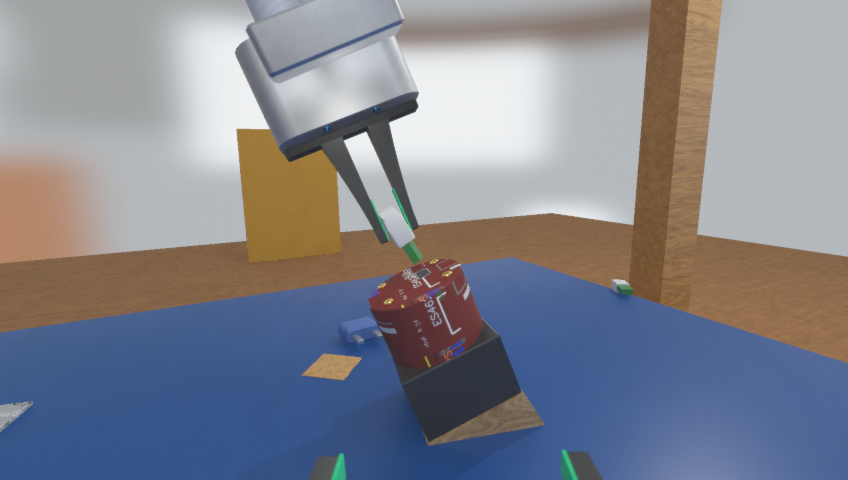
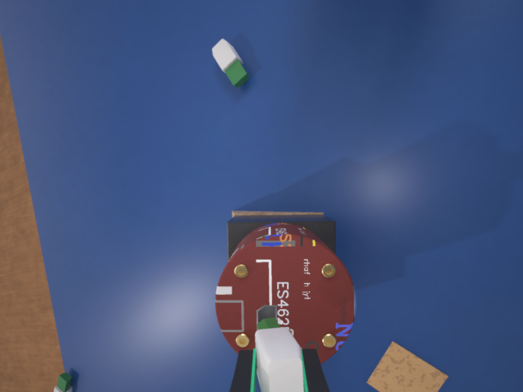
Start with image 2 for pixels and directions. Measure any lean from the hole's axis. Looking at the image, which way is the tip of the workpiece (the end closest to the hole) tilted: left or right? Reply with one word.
left
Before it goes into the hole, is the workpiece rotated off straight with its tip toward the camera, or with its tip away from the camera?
It's rotated with its tip away from the camera.
